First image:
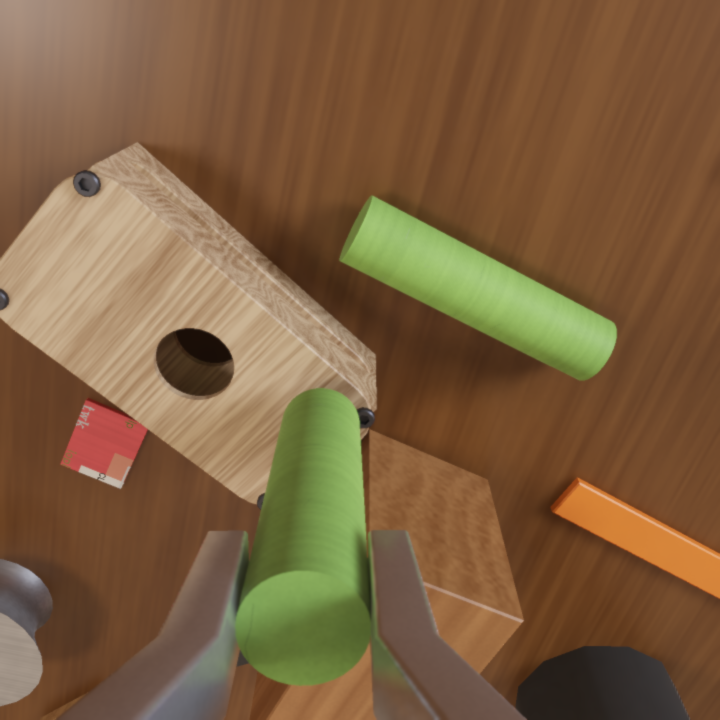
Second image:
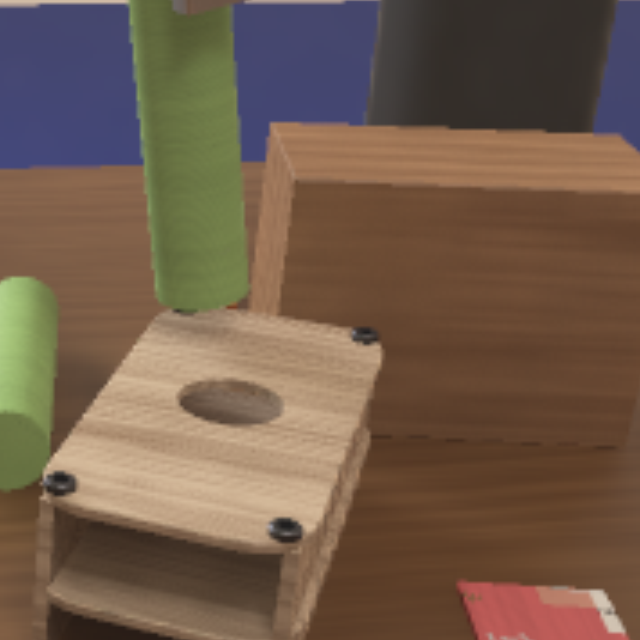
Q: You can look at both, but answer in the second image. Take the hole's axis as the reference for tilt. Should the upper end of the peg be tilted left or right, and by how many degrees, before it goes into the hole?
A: Right, 9 degrees
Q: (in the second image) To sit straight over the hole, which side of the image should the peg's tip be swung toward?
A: Left
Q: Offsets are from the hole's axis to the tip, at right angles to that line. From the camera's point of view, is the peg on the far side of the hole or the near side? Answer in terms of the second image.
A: The far side
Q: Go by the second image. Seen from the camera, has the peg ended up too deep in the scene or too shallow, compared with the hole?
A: Too deep
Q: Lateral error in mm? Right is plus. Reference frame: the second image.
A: -9 mm
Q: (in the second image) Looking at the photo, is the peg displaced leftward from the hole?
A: Yes
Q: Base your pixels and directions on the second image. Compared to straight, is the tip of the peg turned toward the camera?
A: No
